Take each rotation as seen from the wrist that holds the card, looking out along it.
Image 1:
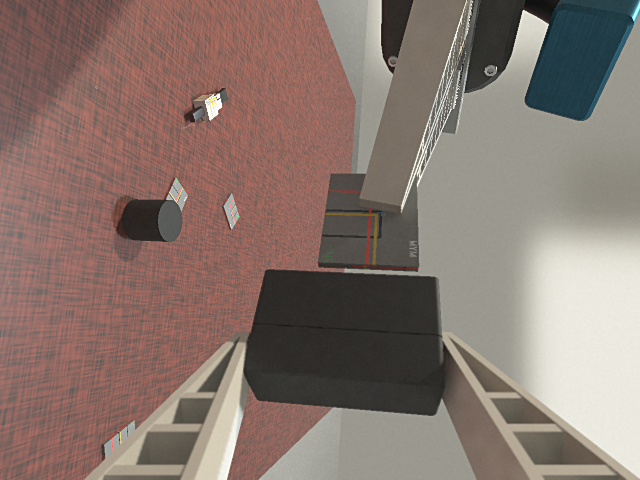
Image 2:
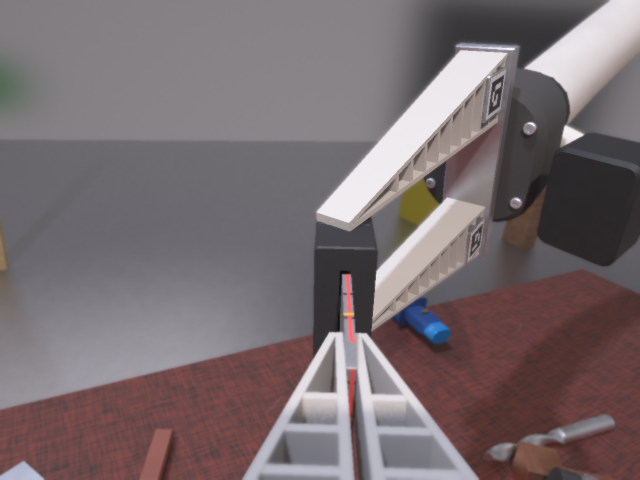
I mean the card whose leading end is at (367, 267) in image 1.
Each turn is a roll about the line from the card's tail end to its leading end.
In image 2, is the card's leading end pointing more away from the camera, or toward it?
away
